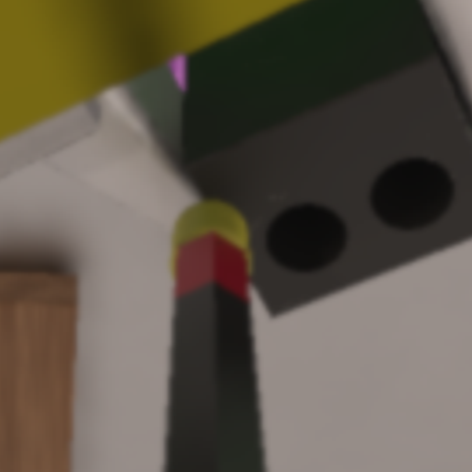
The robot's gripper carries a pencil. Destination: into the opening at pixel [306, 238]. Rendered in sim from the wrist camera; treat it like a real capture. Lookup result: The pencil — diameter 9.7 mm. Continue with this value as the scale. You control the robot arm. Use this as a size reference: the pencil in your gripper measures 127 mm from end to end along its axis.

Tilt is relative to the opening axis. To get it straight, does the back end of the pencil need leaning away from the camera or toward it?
Away from the camera
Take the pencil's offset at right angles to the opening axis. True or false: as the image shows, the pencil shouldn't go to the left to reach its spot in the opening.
True
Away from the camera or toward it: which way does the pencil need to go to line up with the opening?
away
